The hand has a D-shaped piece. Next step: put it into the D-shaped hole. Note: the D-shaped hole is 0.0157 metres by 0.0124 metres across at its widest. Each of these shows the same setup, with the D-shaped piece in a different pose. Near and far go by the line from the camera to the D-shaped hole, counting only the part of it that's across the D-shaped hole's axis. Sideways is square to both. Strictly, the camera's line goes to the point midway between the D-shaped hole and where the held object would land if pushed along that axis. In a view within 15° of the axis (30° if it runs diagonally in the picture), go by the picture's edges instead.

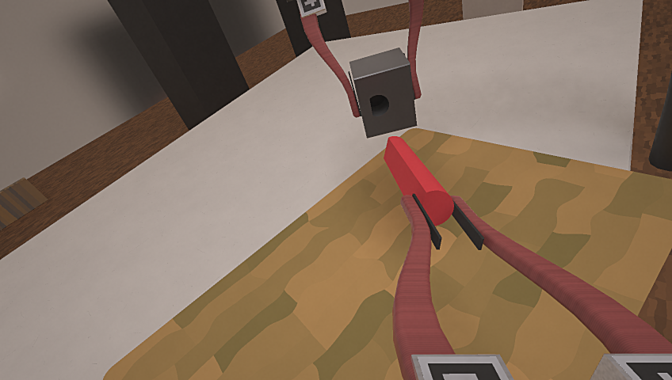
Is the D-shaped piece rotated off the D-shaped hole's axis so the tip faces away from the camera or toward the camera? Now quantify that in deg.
Away, 13°
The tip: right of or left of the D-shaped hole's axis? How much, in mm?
Right, 0.5 mm
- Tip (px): [393, 149]
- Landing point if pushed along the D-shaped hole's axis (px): [380, 112]

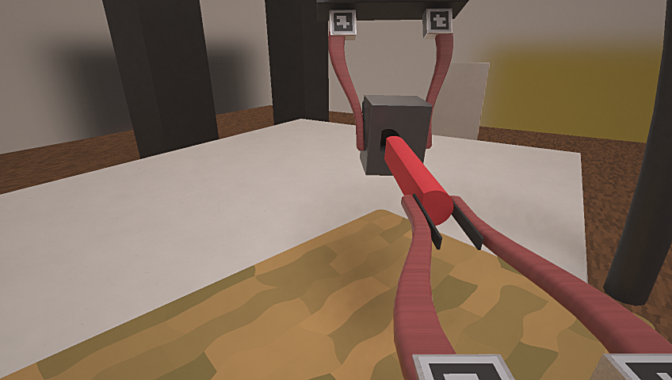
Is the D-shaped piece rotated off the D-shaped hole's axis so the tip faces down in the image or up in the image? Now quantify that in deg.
0°
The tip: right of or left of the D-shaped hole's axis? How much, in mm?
0.0 mm
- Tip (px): [392, 149]
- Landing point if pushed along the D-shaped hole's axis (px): [387, 141]

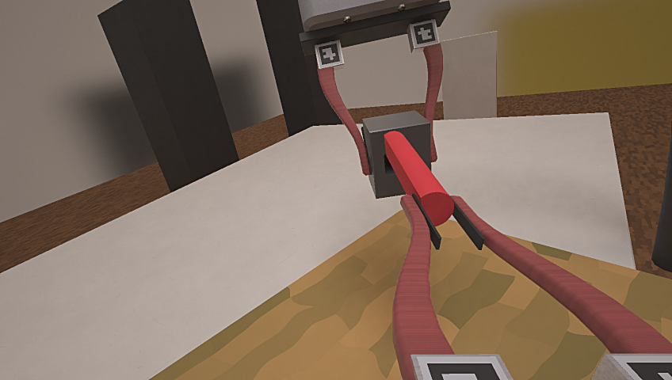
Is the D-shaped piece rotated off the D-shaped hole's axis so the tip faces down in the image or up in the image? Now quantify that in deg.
Up, 3°
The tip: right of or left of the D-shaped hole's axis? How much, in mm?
Left, 3.1 mm
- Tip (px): [392, 144]
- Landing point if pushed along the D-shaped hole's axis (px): [388, 138]

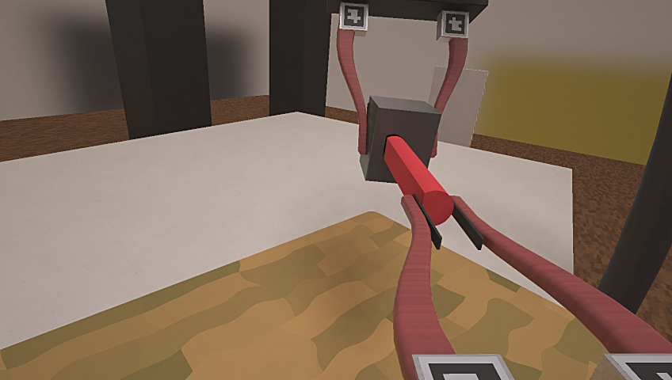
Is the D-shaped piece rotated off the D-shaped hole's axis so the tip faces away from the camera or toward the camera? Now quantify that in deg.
Away, 1°
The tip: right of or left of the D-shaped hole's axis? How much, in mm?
0.0 mm
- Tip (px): [393, 149]
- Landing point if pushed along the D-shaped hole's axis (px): [391, 147]

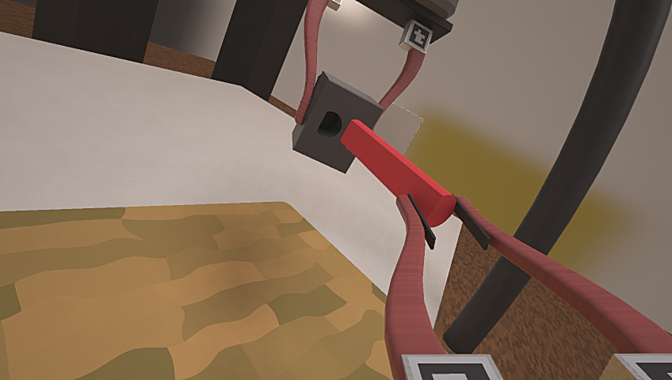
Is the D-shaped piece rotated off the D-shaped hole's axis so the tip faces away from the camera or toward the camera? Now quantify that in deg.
Toward, 16°
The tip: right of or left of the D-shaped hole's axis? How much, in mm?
Right, 9.6 mm
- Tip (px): [351, 132]
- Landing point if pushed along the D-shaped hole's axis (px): [347, 125]

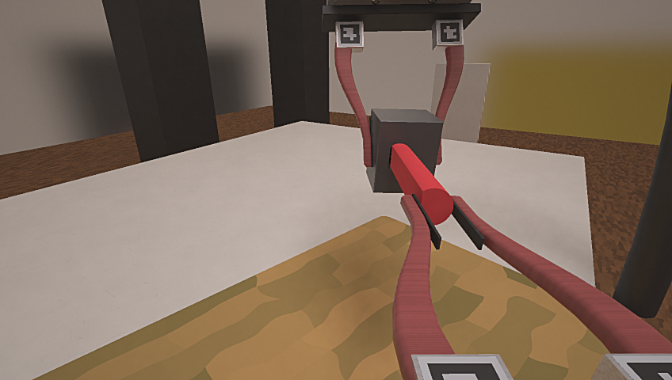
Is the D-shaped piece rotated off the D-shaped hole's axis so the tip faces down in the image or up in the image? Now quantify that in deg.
Down, 4°
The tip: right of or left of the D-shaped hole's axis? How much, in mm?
Right, 0.1 mm
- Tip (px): [398, 156]
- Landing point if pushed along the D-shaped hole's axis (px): [397, 154]
